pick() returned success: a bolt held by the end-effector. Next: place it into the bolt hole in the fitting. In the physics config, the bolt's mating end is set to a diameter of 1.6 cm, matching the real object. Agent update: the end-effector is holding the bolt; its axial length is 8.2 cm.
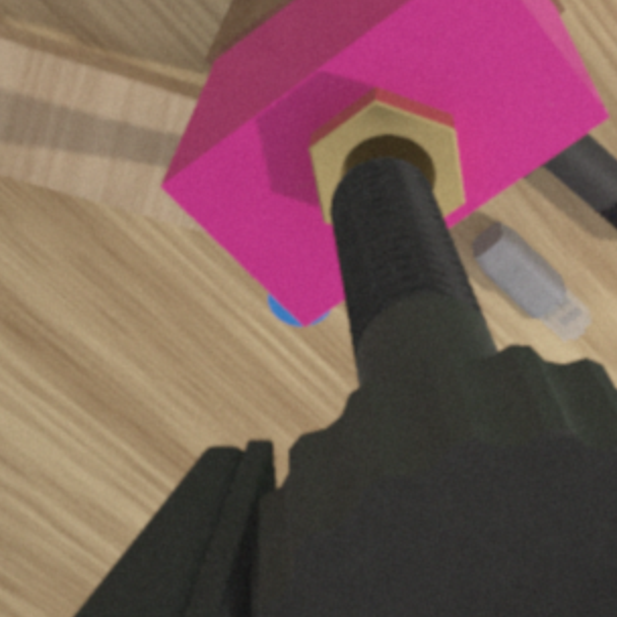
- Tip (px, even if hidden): (382, 204)
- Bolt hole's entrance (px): (388, 177)
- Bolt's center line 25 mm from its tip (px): (404, 283)
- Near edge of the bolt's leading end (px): (381, 159)
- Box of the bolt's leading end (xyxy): [333, 159, 430, 247]
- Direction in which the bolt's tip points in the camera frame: [-0.21, -0.33, 0.92]
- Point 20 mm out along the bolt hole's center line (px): (388, 237)
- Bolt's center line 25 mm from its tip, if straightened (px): (381, 299)
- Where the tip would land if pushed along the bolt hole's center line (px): (382, 143)

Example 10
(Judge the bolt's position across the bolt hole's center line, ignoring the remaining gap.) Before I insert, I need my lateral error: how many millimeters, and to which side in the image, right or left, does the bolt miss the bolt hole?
1.0 mm, left

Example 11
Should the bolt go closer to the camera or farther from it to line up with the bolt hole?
Farther

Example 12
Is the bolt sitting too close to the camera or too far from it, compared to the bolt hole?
Too close

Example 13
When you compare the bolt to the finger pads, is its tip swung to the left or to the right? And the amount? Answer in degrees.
Left, 12 deg

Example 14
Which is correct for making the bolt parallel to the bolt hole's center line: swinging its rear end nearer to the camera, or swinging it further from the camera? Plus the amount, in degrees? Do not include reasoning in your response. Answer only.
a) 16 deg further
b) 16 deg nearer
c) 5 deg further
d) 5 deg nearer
c

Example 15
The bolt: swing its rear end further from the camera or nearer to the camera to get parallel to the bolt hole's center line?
Further

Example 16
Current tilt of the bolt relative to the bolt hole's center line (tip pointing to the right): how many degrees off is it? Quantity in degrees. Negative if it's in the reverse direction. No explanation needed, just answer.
-7

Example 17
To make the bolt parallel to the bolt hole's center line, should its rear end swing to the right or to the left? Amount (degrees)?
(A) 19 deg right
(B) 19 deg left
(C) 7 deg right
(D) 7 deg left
D
